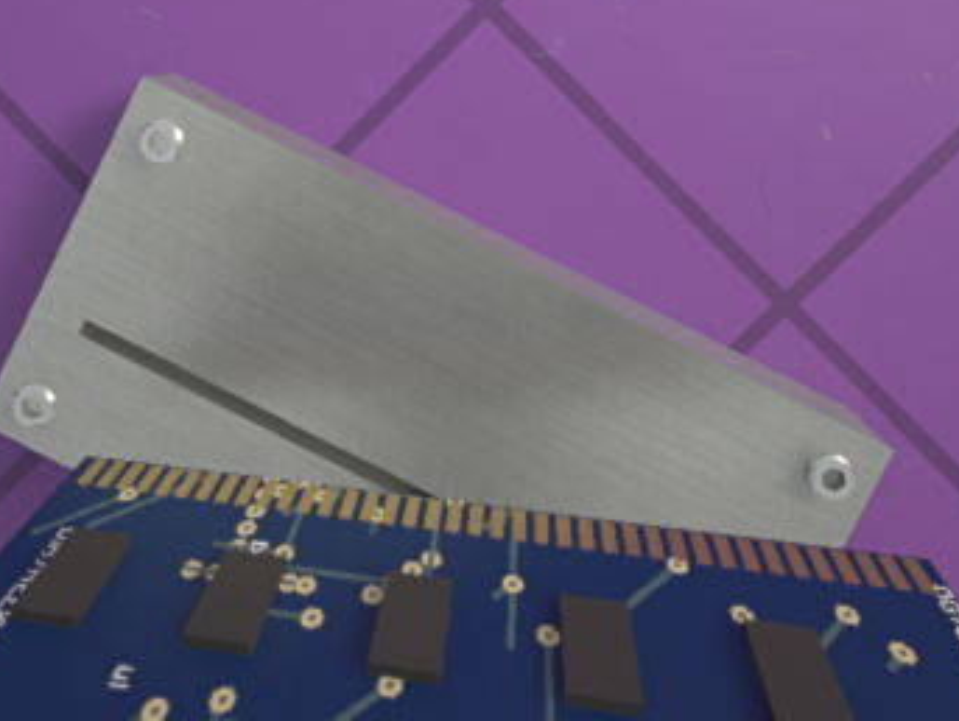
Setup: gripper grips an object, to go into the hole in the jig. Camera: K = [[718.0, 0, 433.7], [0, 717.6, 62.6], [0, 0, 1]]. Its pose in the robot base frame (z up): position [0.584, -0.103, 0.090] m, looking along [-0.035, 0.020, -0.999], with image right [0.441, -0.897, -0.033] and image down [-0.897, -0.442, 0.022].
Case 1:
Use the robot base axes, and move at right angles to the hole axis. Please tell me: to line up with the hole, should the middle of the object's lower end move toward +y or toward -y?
+y
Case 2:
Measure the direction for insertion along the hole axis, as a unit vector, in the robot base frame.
[0.00, 0.00, -1.00]
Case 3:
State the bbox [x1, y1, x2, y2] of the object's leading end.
[103, 456, 906, 570]
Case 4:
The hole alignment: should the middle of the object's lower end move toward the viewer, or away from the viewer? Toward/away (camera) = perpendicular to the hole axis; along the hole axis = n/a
Away
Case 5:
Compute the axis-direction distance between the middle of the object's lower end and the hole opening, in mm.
13
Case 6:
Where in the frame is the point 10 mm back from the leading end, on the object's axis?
(467, 600)
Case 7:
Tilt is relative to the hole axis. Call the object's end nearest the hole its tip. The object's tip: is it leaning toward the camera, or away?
toward
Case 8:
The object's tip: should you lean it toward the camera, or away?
away
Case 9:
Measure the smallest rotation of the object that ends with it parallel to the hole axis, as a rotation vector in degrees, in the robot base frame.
[2, 8, 0]
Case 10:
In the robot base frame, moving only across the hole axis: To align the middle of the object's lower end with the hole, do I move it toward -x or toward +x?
-x
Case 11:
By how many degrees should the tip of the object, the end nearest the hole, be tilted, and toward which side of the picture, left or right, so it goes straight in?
5° to the left
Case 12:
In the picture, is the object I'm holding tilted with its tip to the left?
No
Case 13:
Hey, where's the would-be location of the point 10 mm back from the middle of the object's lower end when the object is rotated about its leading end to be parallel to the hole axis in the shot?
(479, 588)
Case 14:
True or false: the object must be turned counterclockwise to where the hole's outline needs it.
False
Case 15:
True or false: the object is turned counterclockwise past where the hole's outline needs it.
True
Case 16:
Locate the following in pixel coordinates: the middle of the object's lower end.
(476, 509)
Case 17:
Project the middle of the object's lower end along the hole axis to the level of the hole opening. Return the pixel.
(473, 436)
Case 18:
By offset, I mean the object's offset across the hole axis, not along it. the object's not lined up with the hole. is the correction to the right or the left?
to the left
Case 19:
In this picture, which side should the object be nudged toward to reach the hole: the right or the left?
It should be nudged toward the left.
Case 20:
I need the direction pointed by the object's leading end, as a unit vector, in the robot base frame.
[0.14, -0.04, -0.99]
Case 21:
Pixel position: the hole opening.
(393, 484)
